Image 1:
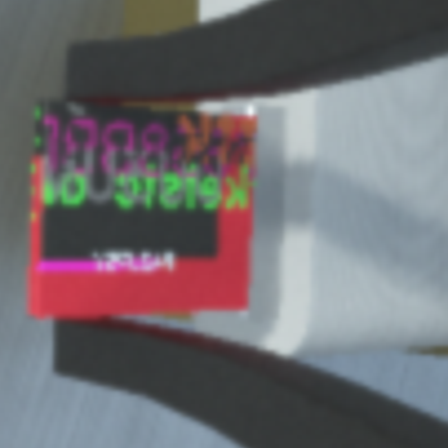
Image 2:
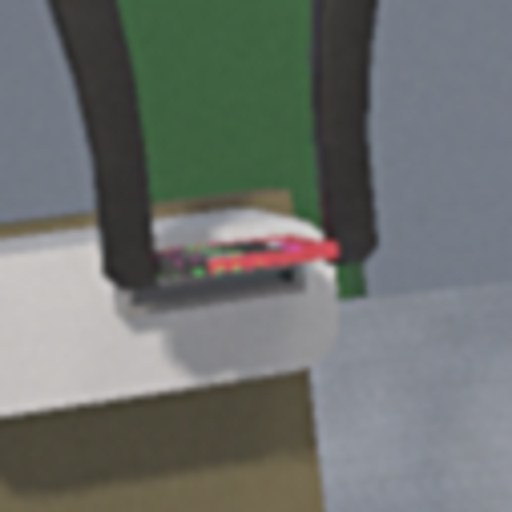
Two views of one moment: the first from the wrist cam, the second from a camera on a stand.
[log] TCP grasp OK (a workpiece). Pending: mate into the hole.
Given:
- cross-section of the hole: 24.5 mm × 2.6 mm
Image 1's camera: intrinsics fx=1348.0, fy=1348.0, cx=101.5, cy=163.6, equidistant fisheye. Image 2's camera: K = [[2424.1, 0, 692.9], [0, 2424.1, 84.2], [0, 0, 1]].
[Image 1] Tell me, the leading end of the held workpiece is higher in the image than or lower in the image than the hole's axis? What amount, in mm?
0 mm
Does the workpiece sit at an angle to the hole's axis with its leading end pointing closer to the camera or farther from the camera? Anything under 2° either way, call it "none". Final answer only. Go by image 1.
none
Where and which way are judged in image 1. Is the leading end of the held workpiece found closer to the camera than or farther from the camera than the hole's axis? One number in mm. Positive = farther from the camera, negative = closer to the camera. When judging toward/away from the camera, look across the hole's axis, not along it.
-6
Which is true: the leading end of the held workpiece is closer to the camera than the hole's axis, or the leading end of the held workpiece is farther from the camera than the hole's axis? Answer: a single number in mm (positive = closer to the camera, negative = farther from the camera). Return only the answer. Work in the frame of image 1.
6
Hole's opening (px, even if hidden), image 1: [232, 212]
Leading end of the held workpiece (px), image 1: [248, 212]
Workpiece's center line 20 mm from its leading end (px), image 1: [122, 210]
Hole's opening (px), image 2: [213, 287]
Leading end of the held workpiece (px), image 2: [211, 250]
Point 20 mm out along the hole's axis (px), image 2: [237, 297]
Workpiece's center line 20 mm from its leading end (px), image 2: [235, 256]
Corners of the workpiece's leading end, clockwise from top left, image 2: [129, 252], [291, 234], [292, 247], [130, 266]
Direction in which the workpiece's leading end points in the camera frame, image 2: [-0.35, 0.02, 0.94]
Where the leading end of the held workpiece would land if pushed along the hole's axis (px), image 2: [209, 249]
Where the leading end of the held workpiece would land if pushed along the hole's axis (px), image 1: [262, 212]
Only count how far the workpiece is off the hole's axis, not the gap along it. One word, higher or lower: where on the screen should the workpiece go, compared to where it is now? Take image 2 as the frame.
lower
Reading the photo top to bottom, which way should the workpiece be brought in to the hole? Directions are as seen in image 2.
Toward the bottom
